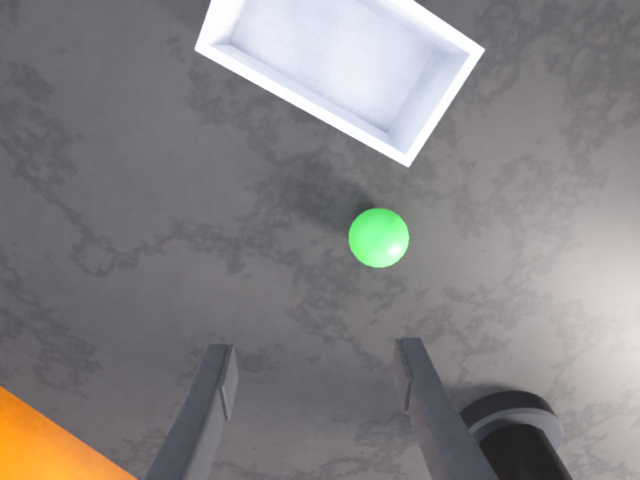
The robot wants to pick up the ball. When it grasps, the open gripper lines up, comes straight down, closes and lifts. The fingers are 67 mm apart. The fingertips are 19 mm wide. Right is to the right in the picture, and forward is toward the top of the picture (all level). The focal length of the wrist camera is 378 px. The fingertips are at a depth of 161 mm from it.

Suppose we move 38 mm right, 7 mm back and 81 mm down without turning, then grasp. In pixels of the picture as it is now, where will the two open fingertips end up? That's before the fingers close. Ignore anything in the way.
[319, 271] and [426, 268]

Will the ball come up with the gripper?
No
